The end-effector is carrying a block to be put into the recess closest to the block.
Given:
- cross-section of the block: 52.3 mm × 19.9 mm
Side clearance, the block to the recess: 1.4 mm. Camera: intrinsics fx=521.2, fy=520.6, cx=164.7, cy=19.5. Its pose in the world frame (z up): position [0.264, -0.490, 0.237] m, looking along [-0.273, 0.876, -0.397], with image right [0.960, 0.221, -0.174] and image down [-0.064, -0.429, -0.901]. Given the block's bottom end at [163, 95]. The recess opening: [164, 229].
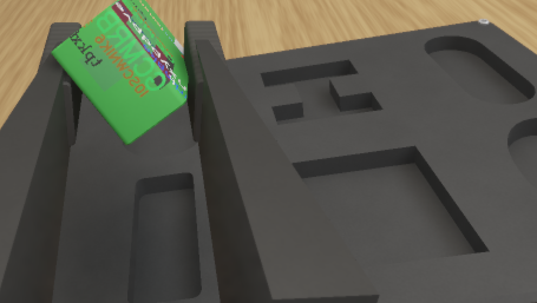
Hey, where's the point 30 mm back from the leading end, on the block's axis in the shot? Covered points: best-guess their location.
[100, 16]
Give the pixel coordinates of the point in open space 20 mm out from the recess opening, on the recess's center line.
[153, 184]
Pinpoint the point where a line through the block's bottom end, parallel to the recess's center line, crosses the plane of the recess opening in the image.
[190, 227]
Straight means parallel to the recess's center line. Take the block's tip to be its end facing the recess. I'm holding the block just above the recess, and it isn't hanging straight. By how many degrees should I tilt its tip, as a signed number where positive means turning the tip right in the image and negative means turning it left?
-26°
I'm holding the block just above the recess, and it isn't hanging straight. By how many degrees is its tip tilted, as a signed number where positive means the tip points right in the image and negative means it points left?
26°
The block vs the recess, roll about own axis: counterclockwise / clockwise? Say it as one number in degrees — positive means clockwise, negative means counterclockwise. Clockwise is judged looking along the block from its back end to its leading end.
-3
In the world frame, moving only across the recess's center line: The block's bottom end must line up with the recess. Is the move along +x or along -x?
-x
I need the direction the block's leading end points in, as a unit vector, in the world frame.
[0.52, -0.13, -0.84]
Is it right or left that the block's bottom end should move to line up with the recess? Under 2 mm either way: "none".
left
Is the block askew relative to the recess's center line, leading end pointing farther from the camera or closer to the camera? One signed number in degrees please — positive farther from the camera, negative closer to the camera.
-20
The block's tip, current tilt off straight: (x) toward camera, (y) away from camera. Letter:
x
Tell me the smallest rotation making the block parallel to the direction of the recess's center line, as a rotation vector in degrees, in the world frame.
[8, 31, 0]
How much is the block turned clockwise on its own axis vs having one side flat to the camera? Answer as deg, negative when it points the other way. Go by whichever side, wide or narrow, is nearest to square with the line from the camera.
13
